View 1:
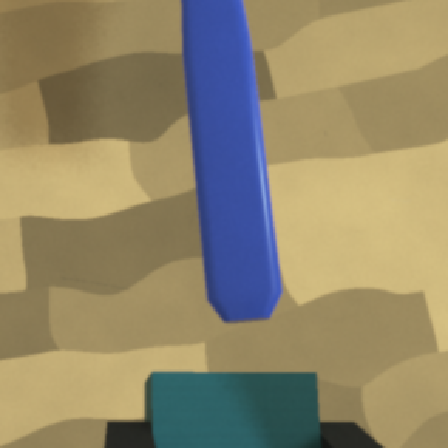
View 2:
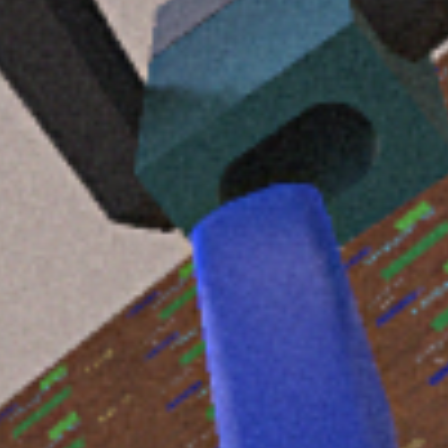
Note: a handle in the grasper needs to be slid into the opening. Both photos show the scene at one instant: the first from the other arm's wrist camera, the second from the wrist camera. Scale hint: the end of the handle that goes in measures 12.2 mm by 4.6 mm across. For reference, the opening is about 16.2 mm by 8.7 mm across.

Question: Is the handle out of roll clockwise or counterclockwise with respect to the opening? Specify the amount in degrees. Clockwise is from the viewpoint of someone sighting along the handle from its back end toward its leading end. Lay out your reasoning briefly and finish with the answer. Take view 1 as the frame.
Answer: Across its leading end, its midline runs from (224, 323) to (269, 318)
Matched to the opening, that would run from (224, 321) to (269, 319)
So it's rolled about 15° clockwise
Answer: clockwise, 15°
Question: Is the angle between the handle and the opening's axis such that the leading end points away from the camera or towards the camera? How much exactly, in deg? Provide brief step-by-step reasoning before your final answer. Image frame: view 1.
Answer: Leading end at (247, 320)
50 mm back along its center line: (216, 43)
If it were straight, that would be at (236, 38)
The difference has a component of 1.9 px away from the camera
At about 2.96 px/mm, that's 1.9 / 2.96 = 0.6 mm
Its back end leans asin(0.6 / 50) = 1° that way, so its leading end points towards the camera
Answer: towards, 1°
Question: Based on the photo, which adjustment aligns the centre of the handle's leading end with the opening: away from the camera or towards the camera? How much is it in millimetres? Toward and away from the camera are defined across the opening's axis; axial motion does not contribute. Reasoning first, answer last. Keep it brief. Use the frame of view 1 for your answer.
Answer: View 1: leading end at (247, 320), opening at (224, 378)
View 2: leading end at (254, 208), opening at (297, 169)
Let g be the gap along the axis, d the offset away from view 1's camera, and s the offset to the right in view 1
s ≈ 3.9 mm
In view 1 it looks 9.1 mm out along the axis: 0.99 g - 0.1 d = 9.1
In view 2 it looks 3.1 mm out along the axis: 0.34 g + 0.88 d + 0.34 s = 3.1
Solving: g = 9.0 mm, d = -1.5 mm
Answer: away, 1.5 mm
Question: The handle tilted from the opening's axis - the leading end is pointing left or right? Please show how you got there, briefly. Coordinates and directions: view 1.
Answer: Leading end at (247, 320)
50 mm back along its center line: (216, 43)
If it were straight, that would be at (236, 38)
The difference has a component of 20.5 px left
At about 5.79 px/mm, that's 20.5 / 5.79 = 3.5 mm
Its back end leans asin(3.5 / 50) = 4° that way, so its leading end points right
Answer: right
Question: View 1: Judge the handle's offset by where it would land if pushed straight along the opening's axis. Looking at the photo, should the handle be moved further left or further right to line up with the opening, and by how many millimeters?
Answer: Further left, 3.9 mm
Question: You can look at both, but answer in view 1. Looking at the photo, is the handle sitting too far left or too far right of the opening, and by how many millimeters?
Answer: Too far right, 3.9 mm
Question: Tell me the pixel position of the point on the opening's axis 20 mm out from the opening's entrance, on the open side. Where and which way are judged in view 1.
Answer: (221, 257)
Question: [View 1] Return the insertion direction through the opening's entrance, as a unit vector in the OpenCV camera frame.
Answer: [0.00, 0.98, -0.21]
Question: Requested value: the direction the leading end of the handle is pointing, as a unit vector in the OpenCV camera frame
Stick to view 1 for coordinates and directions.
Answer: [0.06, 0.97, -0.24]
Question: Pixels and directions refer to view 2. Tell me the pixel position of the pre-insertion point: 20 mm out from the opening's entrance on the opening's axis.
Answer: (303, 250)
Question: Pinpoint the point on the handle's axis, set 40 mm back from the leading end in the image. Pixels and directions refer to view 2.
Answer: (296, 395)
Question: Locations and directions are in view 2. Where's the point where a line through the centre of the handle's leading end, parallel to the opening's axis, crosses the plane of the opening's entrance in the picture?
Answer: (253, 174)
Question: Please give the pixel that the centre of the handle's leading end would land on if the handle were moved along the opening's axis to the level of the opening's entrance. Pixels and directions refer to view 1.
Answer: (249, 376)
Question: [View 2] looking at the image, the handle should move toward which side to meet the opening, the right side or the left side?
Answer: the right side
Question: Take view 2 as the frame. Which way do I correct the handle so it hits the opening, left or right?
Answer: right
